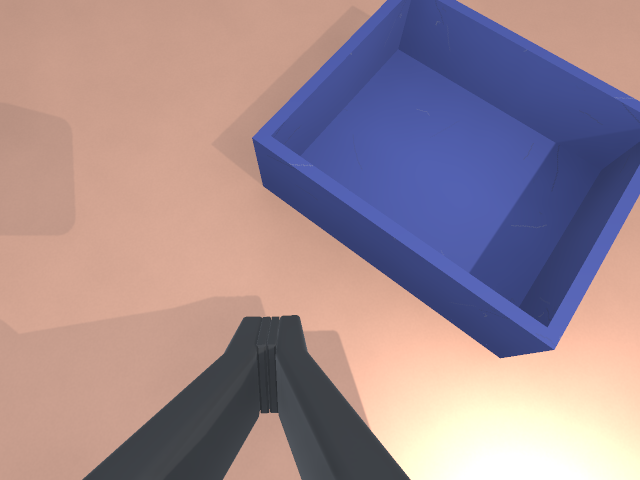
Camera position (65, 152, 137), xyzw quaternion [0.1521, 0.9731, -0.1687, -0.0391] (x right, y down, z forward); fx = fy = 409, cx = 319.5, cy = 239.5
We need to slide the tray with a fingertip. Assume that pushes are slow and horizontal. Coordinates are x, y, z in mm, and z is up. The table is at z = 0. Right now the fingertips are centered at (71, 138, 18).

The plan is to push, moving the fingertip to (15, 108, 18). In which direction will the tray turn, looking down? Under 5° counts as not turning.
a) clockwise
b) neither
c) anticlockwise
b
